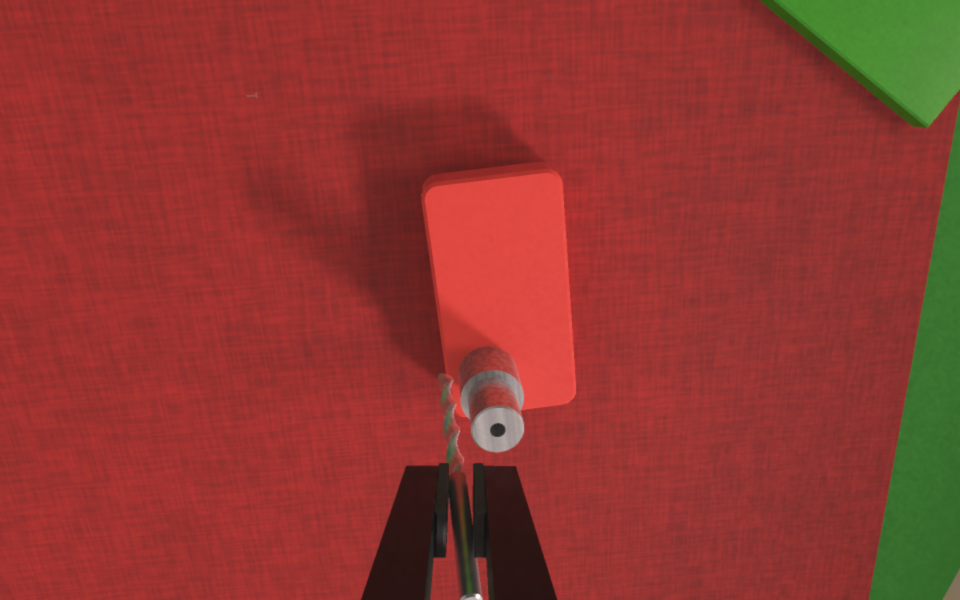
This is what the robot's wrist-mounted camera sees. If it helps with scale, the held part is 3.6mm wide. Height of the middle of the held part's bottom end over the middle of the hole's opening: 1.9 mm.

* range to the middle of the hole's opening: 16.3 cm
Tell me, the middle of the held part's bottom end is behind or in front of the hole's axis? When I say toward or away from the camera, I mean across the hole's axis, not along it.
in front
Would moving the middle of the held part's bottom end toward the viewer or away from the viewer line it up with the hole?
away
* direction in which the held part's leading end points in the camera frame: [-0.11, -0.47, 0.88]
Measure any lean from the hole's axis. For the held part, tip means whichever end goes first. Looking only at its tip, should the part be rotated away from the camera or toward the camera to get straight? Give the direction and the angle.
Away from the camera, 8.8°
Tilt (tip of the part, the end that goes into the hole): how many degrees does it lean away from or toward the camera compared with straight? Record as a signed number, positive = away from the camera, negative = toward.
-8.8°
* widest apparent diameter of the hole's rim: 16 px
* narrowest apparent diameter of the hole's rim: 14 px
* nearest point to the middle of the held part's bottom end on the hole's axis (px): [498, 434]
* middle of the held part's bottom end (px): [445, 376]
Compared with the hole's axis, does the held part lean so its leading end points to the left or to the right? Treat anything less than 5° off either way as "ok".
ok
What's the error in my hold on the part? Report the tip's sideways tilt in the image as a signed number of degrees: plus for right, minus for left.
-1.8°
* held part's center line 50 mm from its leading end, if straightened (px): [450, 513]
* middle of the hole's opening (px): [497, 430]
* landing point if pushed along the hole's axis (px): [445, 373]
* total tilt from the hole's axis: 9.0°
